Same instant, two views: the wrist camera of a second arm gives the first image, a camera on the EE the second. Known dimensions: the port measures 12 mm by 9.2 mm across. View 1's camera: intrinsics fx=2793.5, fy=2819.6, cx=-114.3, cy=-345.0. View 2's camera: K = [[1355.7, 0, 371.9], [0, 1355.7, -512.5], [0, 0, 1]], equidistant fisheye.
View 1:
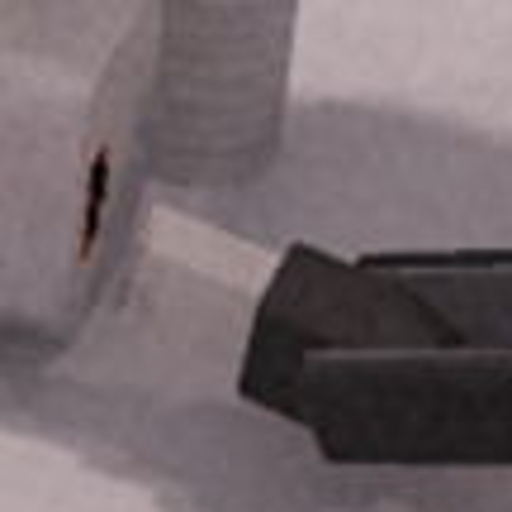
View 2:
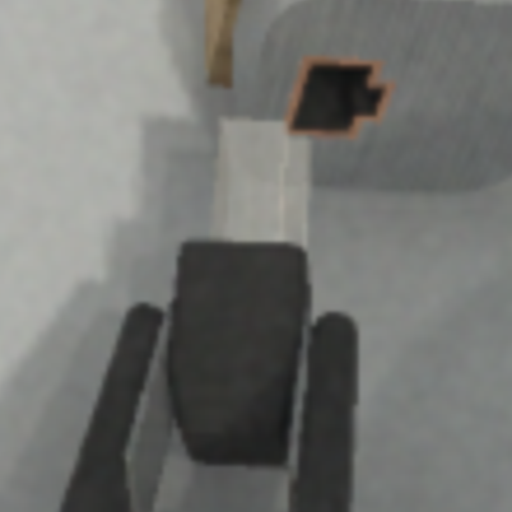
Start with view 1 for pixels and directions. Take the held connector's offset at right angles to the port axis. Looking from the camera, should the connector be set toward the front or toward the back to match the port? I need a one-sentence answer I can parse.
It should be set toward the back.
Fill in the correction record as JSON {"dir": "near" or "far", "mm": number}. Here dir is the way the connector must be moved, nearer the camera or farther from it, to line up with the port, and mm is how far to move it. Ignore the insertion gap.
{"dir": "far", "mm": 6.9}
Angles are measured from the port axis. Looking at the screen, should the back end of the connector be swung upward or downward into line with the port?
upward
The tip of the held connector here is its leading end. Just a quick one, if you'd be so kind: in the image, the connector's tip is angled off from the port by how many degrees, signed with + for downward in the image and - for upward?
-10.1°
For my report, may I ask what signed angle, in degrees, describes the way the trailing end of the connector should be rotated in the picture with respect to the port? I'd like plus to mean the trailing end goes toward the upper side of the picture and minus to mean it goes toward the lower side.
+10.1°
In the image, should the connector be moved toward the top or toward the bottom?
Top
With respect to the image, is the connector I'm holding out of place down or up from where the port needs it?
down
